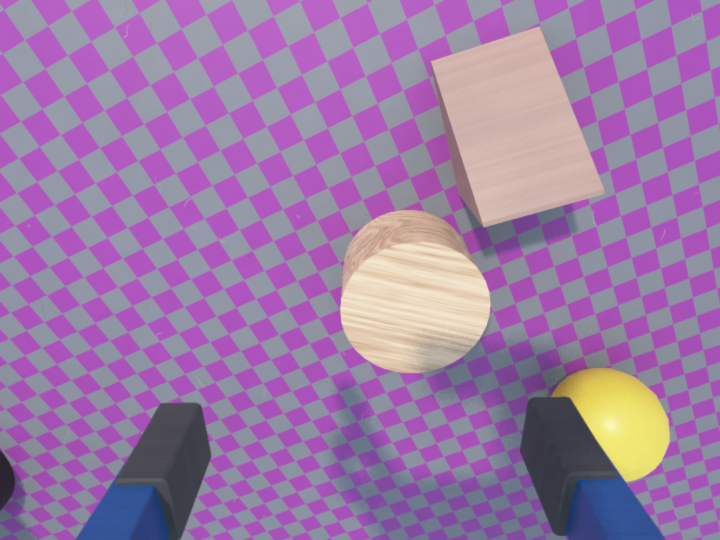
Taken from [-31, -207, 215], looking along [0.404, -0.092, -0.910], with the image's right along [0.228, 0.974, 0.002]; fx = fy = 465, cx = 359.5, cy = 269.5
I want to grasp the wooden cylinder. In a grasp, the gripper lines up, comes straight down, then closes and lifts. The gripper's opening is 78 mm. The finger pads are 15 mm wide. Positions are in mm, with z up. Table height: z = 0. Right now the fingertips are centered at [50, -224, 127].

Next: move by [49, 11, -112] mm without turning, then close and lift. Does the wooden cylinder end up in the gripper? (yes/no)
no

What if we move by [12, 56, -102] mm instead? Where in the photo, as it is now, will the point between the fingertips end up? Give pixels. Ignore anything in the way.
[491, 260]

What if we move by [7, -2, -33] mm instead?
[363, 371]
